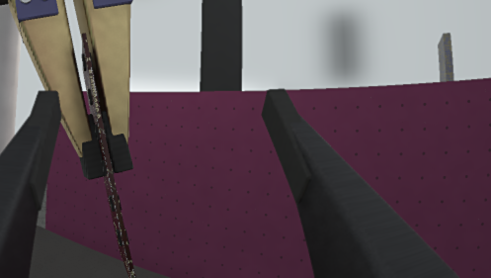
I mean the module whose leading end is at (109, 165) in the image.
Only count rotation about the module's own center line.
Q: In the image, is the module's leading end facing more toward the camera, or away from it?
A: Toward
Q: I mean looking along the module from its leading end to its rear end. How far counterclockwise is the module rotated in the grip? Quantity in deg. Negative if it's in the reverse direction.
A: -2
